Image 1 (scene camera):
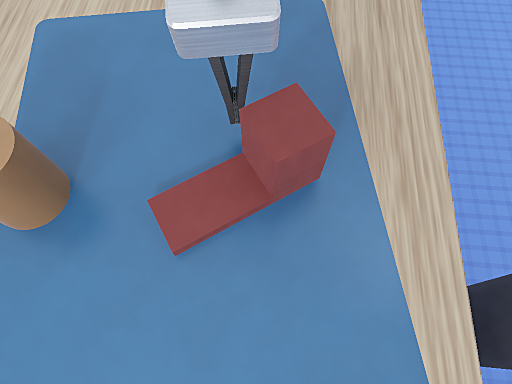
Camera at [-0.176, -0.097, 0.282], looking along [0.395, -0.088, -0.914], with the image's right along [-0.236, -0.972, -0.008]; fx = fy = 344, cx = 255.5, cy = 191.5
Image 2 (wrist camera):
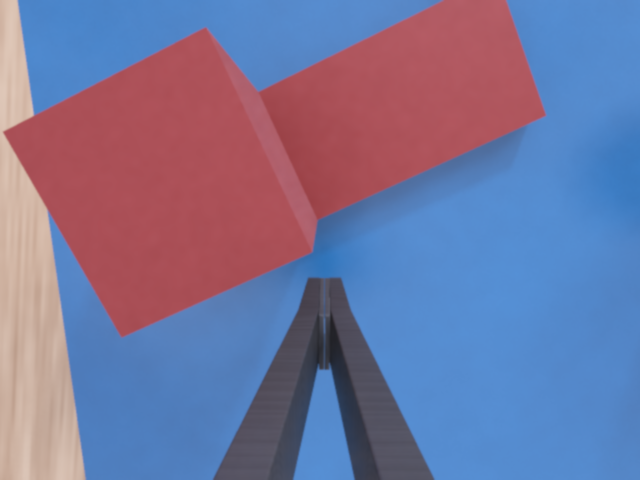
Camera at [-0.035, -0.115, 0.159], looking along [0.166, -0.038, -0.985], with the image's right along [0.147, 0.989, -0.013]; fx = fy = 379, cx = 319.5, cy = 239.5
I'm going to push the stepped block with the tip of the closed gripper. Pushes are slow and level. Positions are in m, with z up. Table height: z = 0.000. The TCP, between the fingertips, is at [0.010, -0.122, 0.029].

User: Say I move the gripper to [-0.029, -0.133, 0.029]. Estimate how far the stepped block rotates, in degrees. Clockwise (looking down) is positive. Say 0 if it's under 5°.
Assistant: 0

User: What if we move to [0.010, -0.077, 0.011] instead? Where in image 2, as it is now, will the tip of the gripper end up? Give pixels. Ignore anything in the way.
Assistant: [434, 272]
